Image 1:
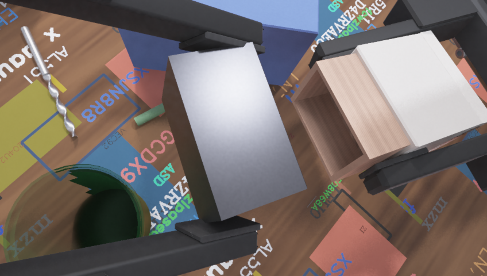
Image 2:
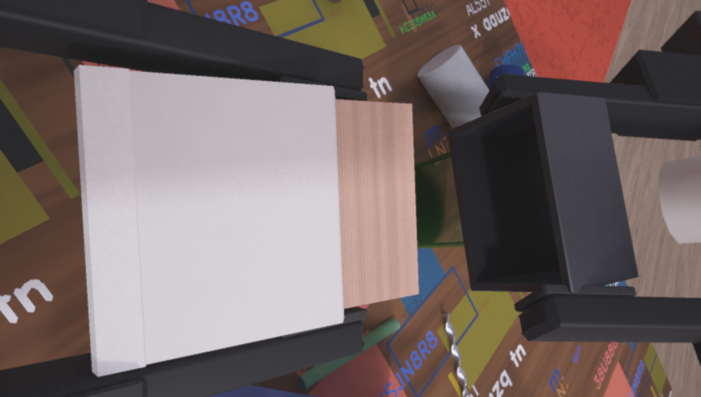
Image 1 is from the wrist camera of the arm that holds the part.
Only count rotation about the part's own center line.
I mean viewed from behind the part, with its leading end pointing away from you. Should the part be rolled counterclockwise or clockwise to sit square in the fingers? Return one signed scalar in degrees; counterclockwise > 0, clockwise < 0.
-17
